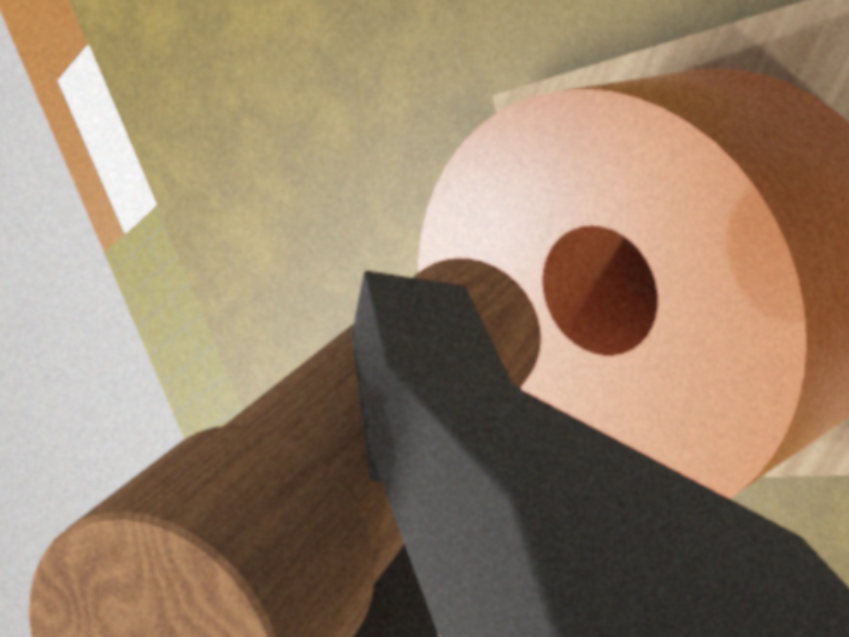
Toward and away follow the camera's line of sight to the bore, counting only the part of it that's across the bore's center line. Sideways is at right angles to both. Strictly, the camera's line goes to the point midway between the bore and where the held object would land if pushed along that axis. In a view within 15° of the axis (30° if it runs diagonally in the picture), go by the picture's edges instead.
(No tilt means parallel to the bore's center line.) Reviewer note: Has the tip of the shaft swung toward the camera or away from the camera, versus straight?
The tip has swung 17° away from the camera.
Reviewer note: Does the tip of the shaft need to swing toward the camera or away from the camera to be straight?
The tip needs to swing 17° toward the camera.
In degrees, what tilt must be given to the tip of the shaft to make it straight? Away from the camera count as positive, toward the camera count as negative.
-17°
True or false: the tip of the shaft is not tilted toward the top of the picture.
False
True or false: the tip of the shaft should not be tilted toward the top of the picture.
True
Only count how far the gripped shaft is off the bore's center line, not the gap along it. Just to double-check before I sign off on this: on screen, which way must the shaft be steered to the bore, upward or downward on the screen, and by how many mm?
Downward, 1.5 mm
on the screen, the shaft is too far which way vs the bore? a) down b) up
b
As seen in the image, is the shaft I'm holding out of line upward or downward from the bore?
upward
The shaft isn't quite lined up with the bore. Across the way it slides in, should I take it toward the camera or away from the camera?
away
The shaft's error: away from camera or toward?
Toward the camera.
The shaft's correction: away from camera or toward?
Away from the camera.
